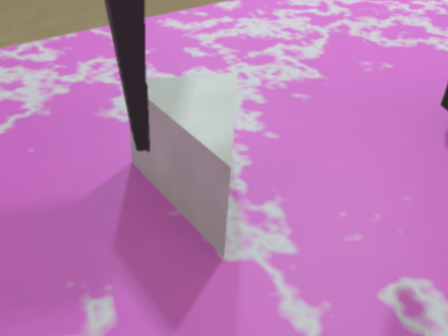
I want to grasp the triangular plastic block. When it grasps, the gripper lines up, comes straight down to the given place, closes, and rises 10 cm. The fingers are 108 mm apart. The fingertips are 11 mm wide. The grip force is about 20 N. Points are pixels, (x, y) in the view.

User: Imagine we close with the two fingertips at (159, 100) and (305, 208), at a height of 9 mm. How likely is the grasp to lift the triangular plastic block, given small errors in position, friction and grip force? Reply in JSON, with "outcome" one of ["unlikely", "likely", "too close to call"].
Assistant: {"outcome": "too close to call"}
